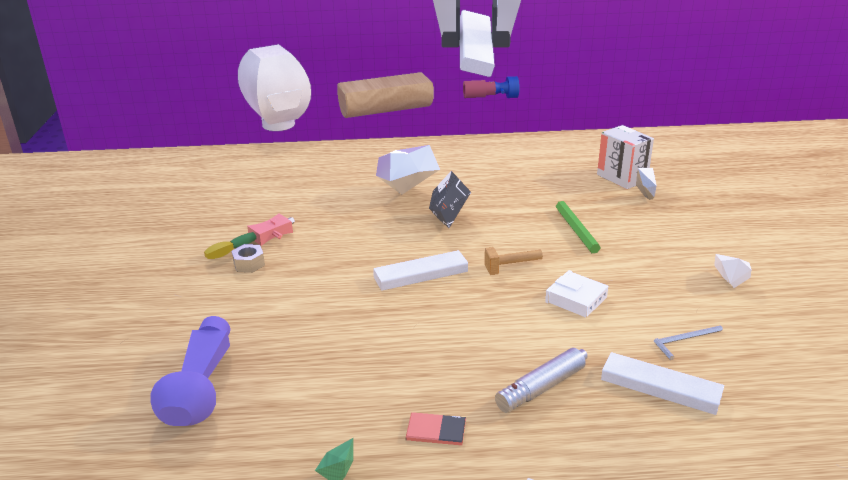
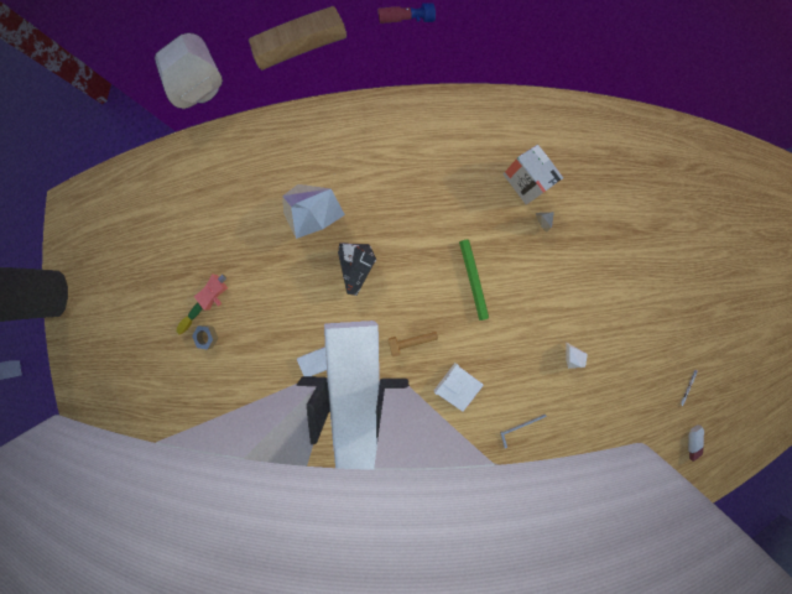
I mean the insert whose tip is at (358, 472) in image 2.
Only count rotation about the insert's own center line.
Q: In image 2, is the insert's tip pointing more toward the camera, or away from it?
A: Away
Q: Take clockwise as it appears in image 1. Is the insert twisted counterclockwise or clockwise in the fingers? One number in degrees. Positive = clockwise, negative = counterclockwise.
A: +15
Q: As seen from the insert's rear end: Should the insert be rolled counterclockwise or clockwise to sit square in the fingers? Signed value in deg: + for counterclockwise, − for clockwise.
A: -15
